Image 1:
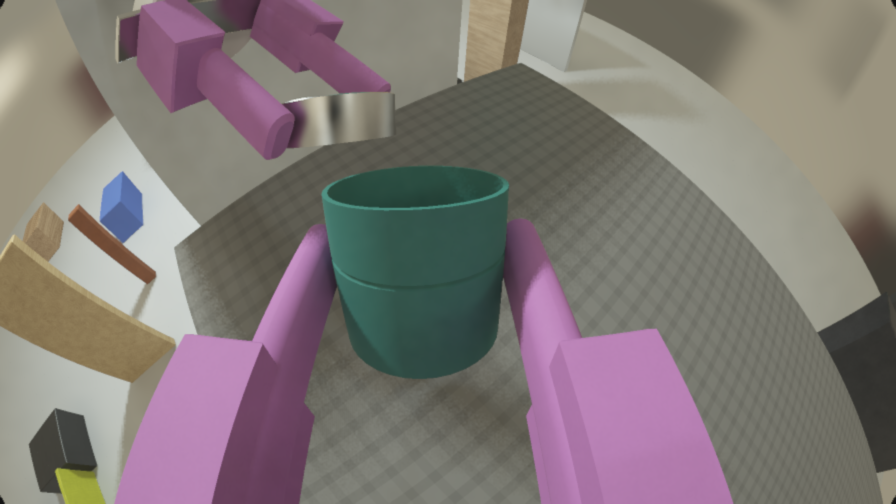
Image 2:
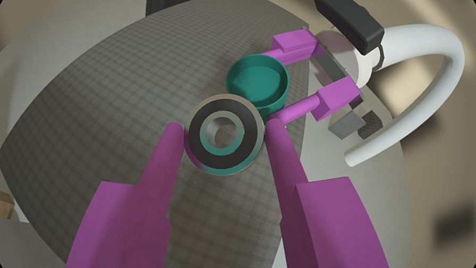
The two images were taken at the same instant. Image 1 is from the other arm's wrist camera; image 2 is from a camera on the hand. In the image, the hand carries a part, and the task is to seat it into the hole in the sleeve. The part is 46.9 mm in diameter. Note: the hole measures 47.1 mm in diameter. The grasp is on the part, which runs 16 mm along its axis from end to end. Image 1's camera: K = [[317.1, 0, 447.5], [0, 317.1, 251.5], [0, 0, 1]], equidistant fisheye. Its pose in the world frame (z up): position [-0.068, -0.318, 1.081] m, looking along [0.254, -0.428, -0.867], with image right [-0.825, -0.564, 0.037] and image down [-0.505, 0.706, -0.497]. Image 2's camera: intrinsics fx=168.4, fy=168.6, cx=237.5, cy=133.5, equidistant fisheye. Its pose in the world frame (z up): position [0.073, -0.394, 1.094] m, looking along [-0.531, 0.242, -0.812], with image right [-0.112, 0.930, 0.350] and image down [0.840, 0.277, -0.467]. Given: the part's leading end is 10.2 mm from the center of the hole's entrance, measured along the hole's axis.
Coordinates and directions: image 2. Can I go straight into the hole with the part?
Not yet. Shift the part 33 mm right and 39 mm to the far side. Then slide it straight in.
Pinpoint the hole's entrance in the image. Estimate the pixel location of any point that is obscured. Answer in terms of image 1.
(414, 181)
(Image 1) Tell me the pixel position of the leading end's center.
(337, 139)
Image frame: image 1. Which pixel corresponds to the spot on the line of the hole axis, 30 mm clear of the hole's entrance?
(411, 69)
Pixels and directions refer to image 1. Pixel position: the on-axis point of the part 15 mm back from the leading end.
(334, 101)
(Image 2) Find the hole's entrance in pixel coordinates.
(257, 78)
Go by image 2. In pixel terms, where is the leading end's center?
(227, 137)
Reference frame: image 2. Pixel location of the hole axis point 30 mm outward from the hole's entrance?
(253, 54)
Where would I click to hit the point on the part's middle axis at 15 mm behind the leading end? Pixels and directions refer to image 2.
(221, 132)
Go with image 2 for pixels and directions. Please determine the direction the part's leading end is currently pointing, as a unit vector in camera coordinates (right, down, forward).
[0.17, 0.21, 0.96]
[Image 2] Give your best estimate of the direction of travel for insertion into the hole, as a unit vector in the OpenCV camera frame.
[0.17, 0.21, 0.96]
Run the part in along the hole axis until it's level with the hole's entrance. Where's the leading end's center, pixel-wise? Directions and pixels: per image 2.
(231, 140)
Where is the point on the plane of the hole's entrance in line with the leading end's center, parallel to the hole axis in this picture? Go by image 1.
(339, 164)
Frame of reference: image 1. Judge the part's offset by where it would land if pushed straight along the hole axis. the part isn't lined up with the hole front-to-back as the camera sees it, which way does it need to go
forward, toward the camera
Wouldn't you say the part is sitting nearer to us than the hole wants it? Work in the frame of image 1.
No
